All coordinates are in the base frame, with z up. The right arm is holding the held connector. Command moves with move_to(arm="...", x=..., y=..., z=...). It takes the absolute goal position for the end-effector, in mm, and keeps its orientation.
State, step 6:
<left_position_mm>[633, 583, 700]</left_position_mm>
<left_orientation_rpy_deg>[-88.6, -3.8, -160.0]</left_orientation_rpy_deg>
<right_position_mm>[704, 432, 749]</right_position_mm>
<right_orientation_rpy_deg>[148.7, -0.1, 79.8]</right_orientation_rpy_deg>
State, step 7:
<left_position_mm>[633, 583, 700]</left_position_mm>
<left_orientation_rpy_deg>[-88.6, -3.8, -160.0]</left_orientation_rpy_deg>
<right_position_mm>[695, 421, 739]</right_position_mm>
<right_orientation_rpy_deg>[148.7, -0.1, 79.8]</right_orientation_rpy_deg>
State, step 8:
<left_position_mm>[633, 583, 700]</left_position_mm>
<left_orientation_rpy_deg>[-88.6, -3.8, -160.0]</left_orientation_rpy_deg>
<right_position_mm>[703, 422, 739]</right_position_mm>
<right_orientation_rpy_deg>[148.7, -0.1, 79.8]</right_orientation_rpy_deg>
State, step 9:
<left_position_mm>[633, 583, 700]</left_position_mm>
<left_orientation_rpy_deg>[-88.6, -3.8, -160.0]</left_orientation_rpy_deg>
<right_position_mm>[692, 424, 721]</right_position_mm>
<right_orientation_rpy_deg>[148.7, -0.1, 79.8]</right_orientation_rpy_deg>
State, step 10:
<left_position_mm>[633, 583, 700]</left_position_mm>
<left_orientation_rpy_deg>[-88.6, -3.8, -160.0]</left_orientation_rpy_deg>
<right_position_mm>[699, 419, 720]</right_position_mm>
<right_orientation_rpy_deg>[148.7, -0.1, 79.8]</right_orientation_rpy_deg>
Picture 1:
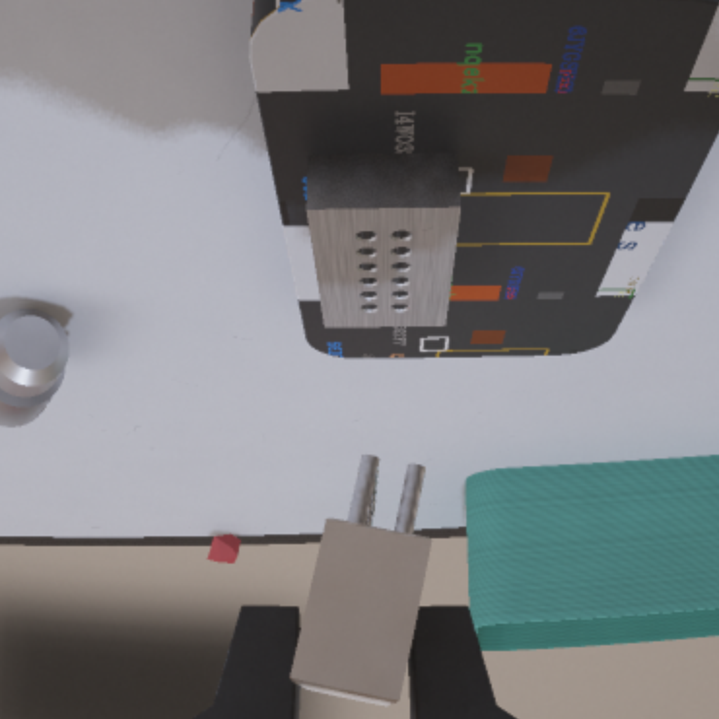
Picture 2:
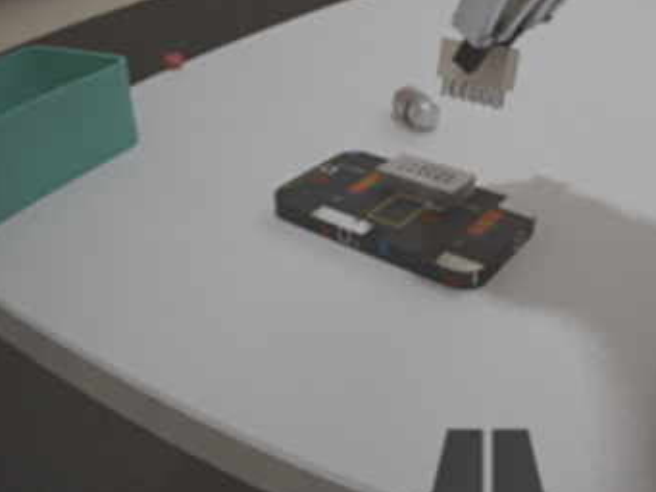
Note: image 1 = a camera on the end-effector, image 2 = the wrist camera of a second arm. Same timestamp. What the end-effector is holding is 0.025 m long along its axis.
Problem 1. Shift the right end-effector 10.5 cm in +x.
move_to(arm="right", x=804, y=419, z=720)
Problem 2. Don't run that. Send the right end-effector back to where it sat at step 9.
move_to(arm="right", x=692, y=424, z=721)
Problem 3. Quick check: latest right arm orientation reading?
[148.7, -0.1, 79.8]
